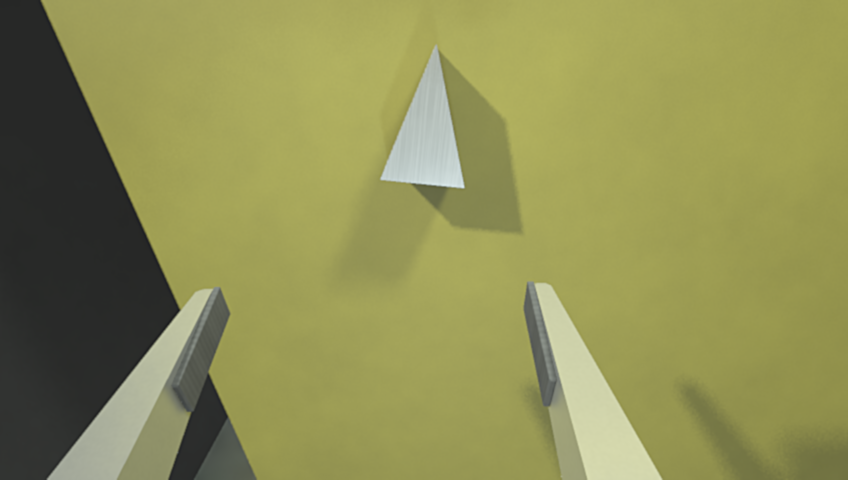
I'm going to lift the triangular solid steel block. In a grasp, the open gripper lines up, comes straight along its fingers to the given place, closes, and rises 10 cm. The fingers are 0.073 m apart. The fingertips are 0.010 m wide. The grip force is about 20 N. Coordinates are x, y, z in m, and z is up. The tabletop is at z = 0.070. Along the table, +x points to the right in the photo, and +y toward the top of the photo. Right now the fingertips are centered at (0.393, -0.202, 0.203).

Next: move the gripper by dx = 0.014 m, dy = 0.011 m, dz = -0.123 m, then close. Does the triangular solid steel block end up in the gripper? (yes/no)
yes
